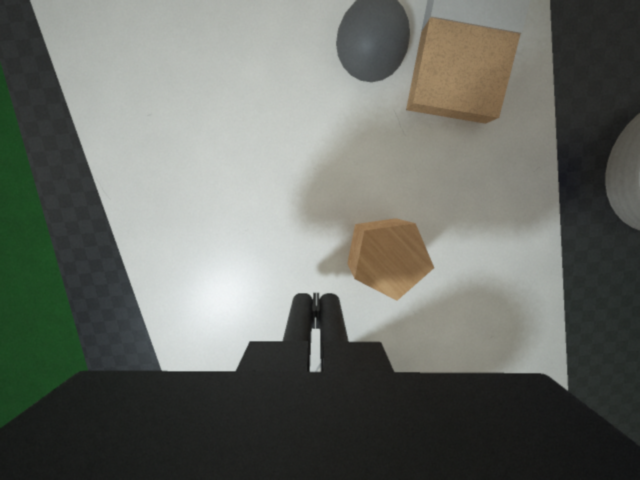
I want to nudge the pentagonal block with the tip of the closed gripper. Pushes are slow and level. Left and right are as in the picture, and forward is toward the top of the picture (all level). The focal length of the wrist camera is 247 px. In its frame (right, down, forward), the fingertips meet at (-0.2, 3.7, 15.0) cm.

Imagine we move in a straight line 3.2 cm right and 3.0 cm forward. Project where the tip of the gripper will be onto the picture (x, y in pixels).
(371, 251)

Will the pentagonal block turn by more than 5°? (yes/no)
yes
